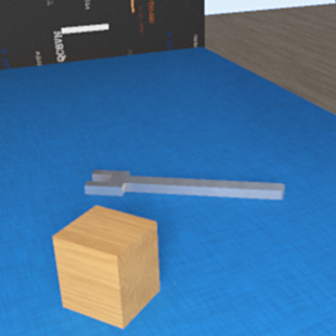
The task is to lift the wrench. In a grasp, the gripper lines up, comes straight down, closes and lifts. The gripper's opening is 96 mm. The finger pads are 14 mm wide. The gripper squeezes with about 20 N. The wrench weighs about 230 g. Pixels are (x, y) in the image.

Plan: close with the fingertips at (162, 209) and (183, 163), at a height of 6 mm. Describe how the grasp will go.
It's held firmly, and lifts cleanly.
